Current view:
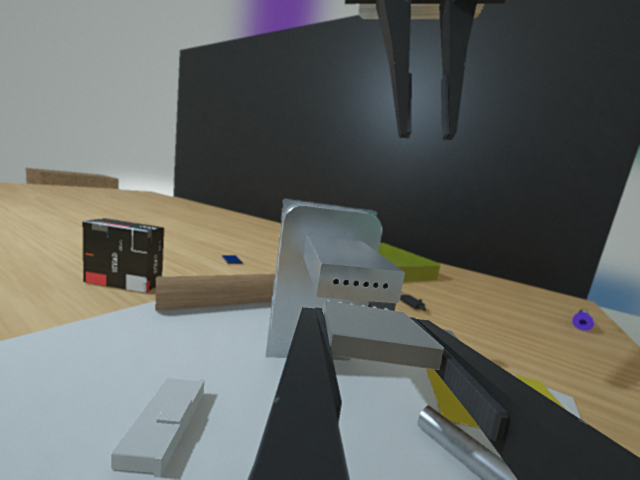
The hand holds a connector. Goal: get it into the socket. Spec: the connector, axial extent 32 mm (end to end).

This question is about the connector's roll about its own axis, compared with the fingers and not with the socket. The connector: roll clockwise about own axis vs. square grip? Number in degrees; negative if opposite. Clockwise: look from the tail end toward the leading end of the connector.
1.6

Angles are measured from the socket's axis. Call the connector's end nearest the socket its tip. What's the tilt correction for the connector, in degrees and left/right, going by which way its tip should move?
5.8° left

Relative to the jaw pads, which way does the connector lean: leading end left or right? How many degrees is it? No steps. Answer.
2.4° right

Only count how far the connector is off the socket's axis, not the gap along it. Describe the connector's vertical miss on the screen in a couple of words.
Too far down

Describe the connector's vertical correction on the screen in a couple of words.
Move it up

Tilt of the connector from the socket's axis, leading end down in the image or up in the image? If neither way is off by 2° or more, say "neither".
Down

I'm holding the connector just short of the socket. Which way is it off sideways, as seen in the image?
Left.

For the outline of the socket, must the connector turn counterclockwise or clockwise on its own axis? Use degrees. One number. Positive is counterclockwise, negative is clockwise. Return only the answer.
1.6
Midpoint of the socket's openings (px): (361, 284)
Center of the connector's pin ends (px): (357, 306)
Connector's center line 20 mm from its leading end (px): (372, 329)
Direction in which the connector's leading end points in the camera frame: [-0.04, -0.04, 1.00]
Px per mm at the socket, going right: 2.9
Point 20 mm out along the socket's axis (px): (382, 311)
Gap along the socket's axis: 10.2 mm
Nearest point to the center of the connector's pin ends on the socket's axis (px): (371, 296)
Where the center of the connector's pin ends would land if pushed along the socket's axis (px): (349, 293)
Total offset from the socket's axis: 5.1 mm
